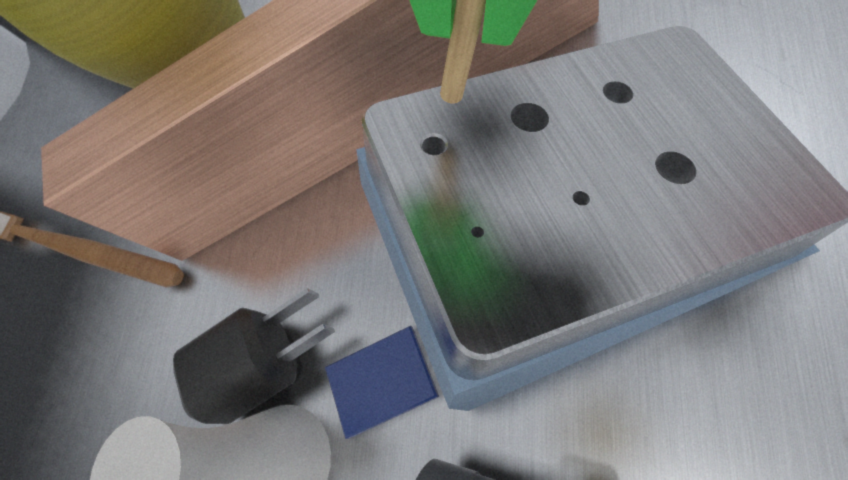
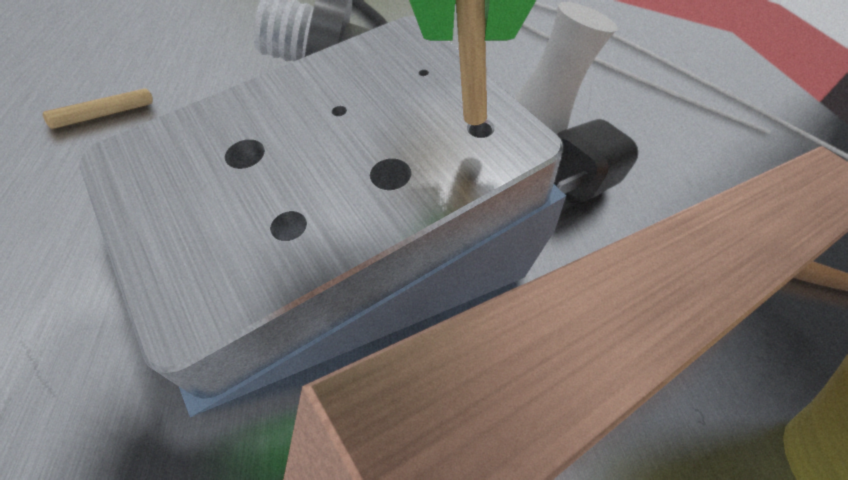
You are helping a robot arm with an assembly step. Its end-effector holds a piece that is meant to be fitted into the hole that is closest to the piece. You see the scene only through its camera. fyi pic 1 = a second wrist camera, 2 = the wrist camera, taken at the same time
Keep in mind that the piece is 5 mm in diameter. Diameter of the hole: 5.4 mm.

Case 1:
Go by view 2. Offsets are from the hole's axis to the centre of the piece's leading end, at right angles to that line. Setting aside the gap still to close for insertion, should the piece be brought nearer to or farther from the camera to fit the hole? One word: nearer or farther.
farther
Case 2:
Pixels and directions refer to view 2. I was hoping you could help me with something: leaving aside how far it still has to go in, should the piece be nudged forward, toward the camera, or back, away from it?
back
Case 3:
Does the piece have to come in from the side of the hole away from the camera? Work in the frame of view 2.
No
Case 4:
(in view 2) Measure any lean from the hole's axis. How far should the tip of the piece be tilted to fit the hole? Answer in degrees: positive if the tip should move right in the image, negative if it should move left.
-5°
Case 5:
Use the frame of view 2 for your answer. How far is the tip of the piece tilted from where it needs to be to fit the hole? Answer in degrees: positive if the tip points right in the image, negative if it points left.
+5°
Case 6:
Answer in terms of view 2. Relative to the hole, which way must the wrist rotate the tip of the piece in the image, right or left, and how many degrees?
Left, 5 degrees
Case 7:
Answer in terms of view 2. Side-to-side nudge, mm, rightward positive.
1.3 mm
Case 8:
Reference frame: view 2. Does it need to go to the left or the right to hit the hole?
right
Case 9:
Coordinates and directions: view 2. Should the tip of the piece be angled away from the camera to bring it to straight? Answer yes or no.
yes
